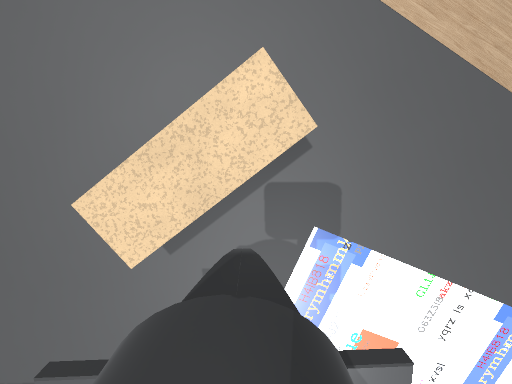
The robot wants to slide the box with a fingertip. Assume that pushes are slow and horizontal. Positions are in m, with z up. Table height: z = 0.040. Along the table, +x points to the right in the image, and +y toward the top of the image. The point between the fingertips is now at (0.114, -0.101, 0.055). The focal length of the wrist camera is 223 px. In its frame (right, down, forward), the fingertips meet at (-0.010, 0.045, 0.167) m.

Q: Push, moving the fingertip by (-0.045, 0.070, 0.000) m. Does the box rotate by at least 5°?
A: Yes
